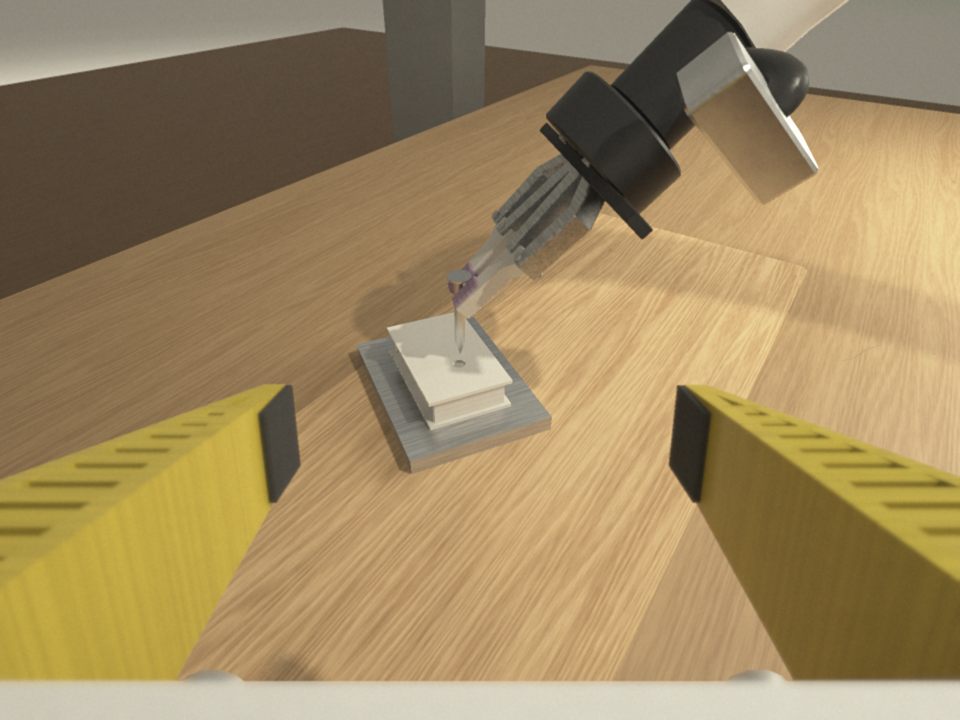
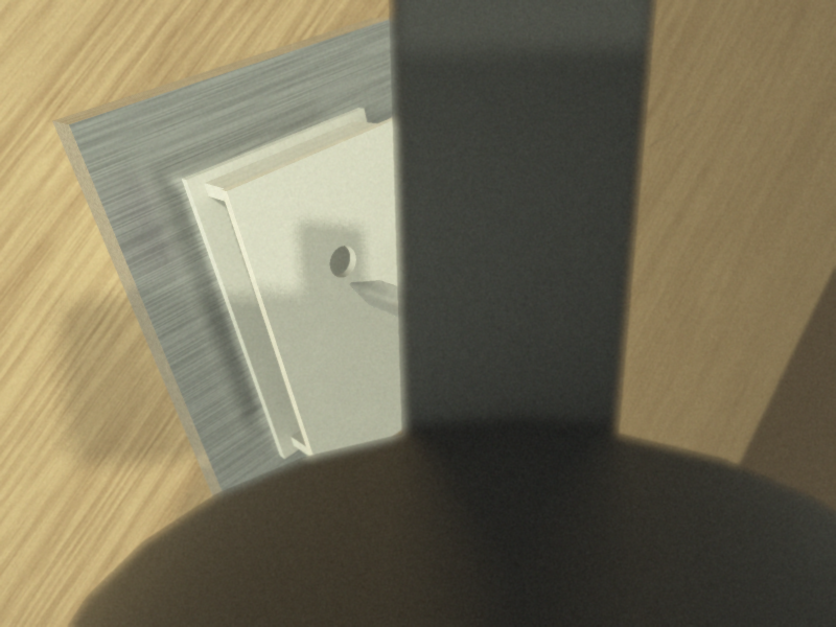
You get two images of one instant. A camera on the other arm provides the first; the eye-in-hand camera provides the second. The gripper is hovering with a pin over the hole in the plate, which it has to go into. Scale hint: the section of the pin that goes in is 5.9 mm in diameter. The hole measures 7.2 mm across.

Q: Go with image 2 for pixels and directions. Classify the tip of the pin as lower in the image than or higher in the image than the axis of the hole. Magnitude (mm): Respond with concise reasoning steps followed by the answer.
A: Leading end at (351, 284), hole at (343, 261)
Gap along the axis ≈ 4.5 mm
Pushed straight in, it lands at (339, 279)
Its miss has a component of 18.2 px toward the bottom of the picture
Scale that way ≈ 4.49 px/mm
Offset = 18.2 / 4.49 = 4.1 mm
Answer: 4.1 mm lower

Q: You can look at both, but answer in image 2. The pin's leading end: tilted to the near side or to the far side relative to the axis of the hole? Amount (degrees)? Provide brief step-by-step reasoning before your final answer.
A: If it were straight, the pin would be seen about 40° from end-on
It's seen about 40° from end-on
Its back end leans 40 - 40 = 0°
Answer: 0°

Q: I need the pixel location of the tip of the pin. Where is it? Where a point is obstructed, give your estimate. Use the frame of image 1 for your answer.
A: (460, 353)

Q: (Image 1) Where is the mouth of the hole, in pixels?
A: (459, 363)

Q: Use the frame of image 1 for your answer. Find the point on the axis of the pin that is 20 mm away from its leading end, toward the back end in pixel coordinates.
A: (459, 323)

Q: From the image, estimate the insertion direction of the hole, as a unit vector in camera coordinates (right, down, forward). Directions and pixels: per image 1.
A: [-0.01, 0.79, 0.61]

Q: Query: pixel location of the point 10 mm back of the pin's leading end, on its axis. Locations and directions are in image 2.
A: (380, 295)

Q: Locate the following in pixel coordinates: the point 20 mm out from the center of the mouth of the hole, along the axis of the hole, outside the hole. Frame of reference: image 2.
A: (401, 281)

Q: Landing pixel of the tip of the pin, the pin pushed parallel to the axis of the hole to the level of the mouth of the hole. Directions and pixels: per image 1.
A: (460, 359)
